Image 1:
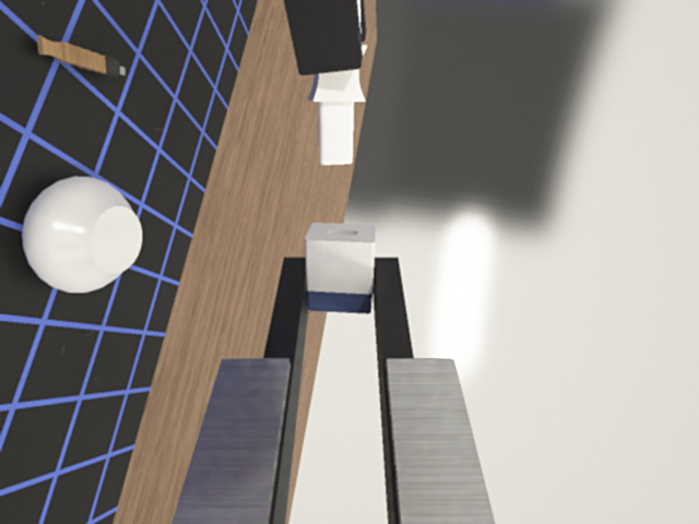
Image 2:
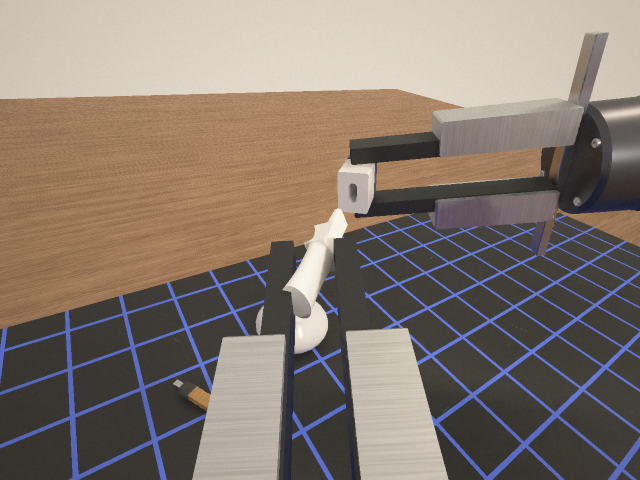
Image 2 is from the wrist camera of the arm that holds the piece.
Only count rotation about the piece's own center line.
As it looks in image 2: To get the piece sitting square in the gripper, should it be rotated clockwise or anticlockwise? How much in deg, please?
21° clockwise

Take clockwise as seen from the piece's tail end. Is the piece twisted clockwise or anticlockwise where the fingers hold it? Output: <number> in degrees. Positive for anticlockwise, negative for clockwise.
+21

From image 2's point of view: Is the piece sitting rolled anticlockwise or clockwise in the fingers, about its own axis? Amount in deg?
21° anticlockwise

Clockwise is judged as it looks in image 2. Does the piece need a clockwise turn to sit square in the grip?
yes
